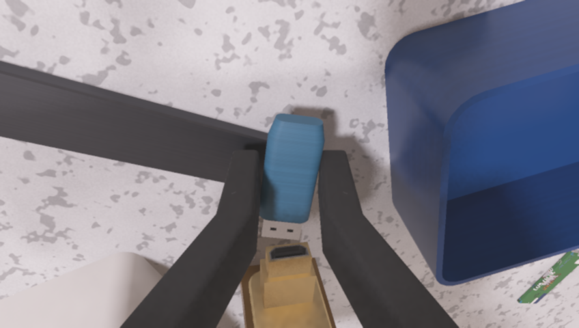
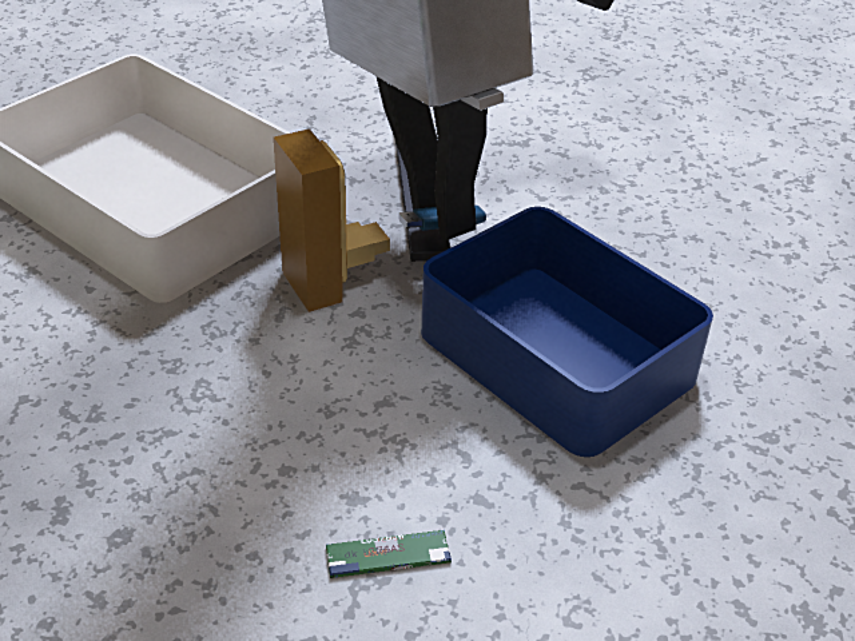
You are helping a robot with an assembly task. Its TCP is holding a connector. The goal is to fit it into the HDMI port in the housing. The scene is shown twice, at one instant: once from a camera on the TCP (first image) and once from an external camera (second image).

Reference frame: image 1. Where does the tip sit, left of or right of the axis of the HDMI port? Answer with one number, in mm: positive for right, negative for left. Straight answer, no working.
-3.6
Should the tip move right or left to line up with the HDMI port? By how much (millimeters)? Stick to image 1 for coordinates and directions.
right, 3.6 mm
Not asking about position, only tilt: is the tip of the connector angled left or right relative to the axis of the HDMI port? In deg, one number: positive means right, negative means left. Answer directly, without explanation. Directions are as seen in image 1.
-5
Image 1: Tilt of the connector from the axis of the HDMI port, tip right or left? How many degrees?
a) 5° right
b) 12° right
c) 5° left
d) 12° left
c
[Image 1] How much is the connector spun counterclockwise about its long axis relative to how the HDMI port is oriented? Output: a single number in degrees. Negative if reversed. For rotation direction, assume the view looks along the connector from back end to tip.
-11
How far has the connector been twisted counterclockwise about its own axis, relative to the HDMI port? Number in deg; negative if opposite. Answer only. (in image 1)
-11
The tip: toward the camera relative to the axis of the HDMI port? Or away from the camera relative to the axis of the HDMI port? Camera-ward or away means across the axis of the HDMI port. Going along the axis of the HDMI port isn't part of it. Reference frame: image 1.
toward
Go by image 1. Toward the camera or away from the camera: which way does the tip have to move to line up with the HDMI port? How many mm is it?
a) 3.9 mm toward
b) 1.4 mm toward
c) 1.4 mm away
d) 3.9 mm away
d
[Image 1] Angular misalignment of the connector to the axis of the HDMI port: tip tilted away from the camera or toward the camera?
toward
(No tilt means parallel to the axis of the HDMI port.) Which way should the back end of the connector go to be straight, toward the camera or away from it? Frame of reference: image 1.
Toward the camera, by 8°.
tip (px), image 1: x=280, y=234
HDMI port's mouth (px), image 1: x=288, y=251
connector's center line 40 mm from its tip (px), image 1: x=296, y=140
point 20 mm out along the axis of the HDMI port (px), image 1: x=290, y=216
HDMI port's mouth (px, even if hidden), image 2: x=383, y=236
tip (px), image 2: x=402, y=221
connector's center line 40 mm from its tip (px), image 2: x=468, y=214
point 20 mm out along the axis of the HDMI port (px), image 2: x=415, y=227
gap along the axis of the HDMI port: 14.0 mm
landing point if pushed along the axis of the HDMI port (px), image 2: x=379, y=227
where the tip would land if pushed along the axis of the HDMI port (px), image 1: x=279, y=259
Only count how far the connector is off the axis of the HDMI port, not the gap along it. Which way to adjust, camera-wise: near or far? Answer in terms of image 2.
Near.
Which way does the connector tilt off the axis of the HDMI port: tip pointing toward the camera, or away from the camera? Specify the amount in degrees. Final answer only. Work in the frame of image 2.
away, 1°
